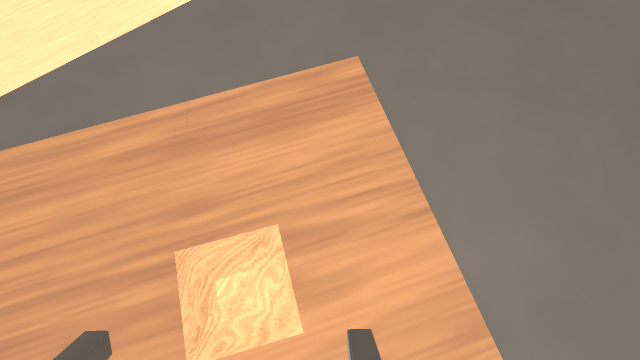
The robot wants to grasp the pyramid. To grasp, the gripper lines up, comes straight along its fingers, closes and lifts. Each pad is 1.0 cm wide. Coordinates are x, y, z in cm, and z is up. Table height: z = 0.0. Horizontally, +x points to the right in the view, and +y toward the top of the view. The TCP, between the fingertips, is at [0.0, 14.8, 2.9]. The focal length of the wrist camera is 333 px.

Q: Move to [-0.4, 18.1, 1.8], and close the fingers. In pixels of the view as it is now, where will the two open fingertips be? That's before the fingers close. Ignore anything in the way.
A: [135, 255] and [333, 253]

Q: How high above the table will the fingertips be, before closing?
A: 1.8 cm

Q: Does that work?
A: No

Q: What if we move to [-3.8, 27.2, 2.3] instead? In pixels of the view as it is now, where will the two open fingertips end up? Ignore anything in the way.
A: [100, 77] and [265, 76]
